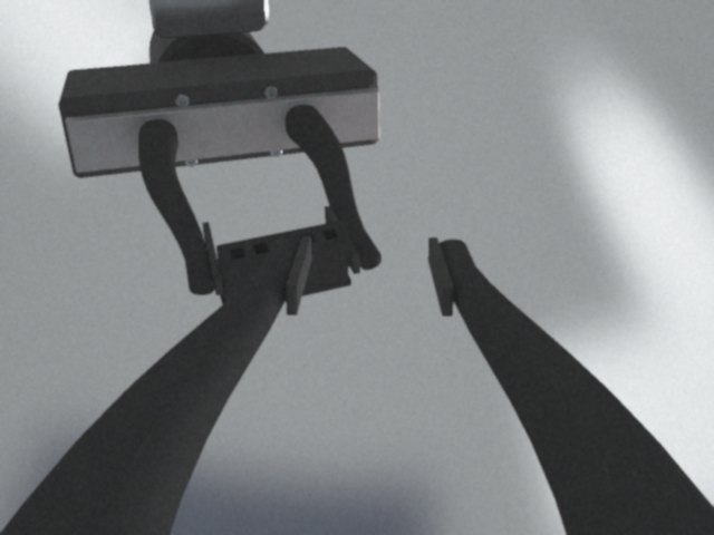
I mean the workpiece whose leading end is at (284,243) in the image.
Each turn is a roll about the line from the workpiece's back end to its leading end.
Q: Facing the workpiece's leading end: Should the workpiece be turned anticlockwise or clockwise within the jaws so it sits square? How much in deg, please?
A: clockwise, 4 degrees
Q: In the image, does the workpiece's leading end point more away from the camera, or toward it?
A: toward
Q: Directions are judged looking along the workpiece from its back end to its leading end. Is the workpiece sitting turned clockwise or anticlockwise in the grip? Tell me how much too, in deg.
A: clockwise, 4 degrees
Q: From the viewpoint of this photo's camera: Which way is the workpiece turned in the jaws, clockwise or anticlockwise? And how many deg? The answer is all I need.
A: anticlockwise, 4 degrees
